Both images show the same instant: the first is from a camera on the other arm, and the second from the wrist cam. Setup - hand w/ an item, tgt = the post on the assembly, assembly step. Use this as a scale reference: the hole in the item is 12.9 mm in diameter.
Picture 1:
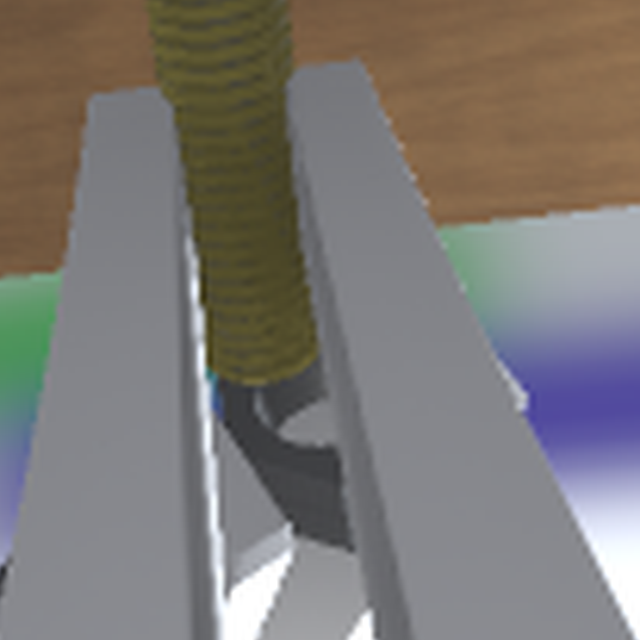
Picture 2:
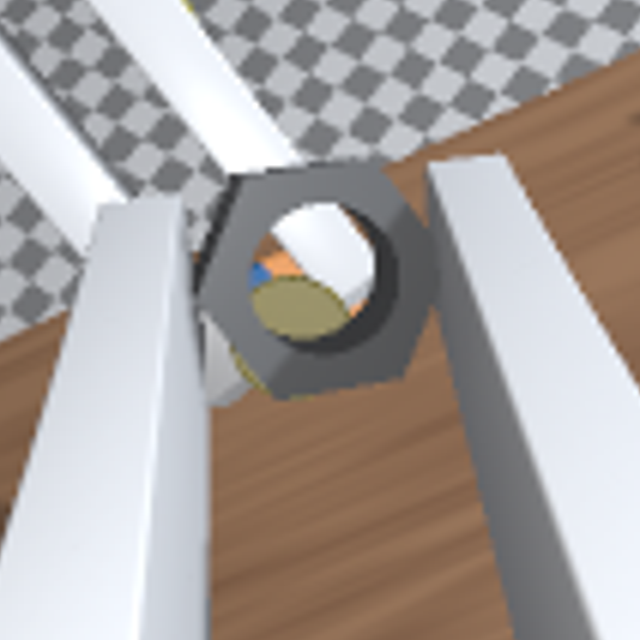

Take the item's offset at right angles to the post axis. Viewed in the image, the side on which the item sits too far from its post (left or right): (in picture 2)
Right

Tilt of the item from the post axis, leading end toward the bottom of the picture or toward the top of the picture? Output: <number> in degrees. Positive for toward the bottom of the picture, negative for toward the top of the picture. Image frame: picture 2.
-6

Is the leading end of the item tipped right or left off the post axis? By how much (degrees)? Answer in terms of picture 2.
Left, 10°

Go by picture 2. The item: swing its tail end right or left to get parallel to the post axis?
Left

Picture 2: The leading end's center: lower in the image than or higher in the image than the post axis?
Higher

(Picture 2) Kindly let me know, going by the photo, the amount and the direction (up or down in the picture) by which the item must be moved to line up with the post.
Down, 6.5 mm
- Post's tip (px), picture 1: (262, 345)
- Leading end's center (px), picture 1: (322, 386)
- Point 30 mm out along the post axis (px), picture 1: (292, 574)
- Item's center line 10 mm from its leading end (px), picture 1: (336, 451)
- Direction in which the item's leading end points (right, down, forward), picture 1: [-0.16, -0.74, -0.65]
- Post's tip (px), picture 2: (291, 337)
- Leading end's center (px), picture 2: (304, 268)
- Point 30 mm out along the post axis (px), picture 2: (284, 354)
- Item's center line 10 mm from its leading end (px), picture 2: (325, 279)
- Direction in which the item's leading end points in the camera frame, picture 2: [-0.20, -0.06, 0.98]
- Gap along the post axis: 2.2 mm
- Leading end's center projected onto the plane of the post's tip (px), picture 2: (305, 268)
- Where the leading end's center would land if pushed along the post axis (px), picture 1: (320, 367)
